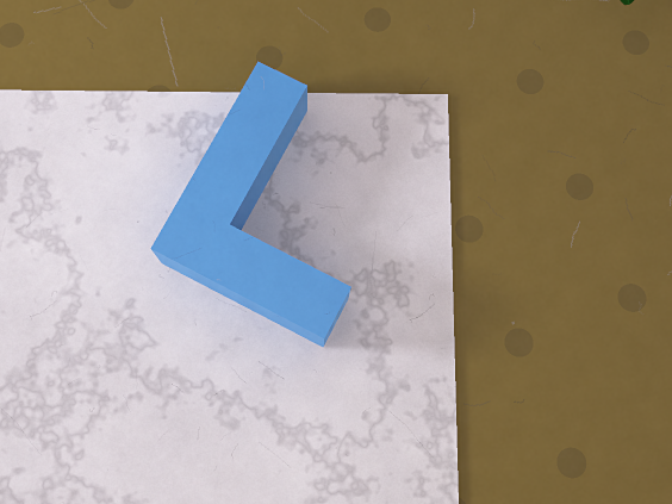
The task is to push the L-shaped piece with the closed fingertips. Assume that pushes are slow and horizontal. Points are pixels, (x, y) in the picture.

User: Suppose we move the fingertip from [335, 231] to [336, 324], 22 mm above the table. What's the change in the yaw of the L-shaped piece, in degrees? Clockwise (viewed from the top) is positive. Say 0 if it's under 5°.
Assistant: 19
